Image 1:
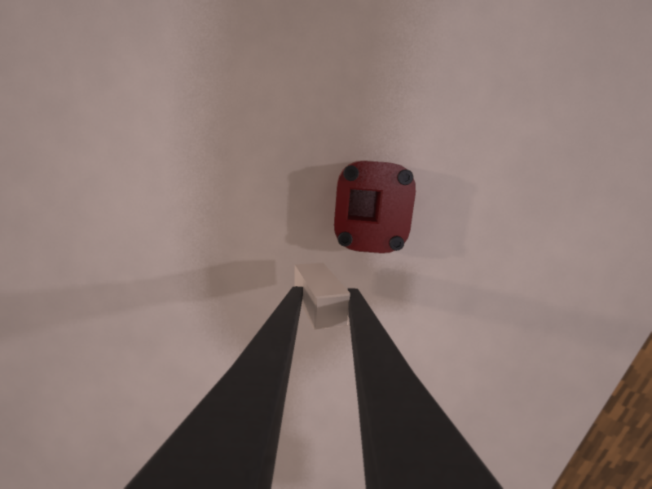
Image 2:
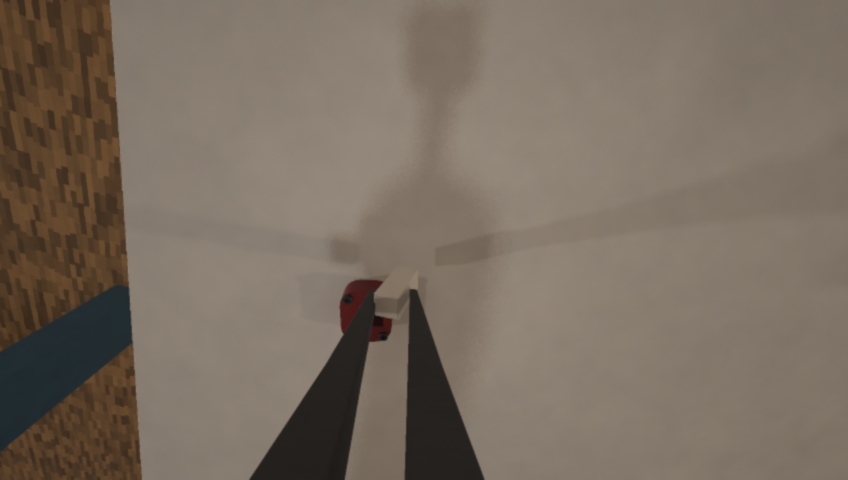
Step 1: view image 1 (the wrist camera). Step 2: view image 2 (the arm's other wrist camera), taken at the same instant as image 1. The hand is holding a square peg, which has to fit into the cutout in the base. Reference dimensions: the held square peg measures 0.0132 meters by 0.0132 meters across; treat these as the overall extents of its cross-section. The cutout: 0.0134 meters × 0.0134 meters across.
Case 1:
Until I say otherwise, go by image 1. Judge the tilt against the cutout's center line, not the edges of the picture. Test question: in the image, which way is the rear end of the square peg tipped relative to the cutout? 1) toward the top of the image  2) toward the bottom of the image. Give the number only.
2

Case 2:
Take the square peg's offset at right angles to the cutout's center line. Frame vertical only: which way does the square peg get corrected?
Toward the top

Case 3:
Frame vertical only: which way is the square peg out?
Toward the bottom

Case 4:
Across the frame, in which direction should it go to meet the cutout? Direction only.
right

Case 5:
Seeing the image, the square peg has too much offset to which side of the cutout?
The left

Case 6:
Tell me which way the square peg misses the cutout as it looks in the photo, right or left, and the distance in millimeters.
Left, 24.6 millimeters

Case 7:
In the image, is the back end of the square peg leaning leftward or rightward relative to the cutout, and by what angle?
Rightward, 19°
